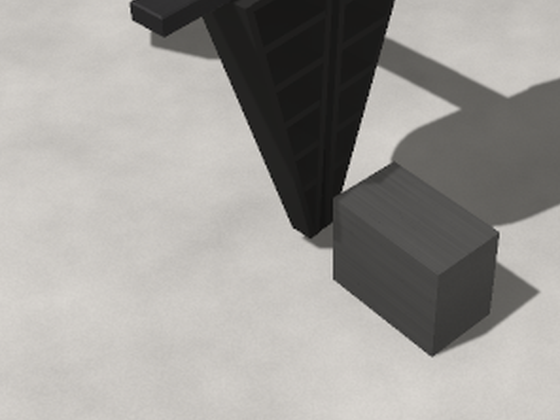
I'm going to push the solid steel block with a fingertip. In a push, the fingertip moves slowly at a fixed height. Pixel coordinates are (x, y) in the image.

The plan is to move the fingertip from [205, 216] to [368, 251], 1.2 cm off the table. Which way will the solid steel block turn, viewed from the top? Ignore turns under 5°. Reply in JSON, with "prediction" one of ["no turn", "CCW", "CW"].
{"prediction": "no turn"}
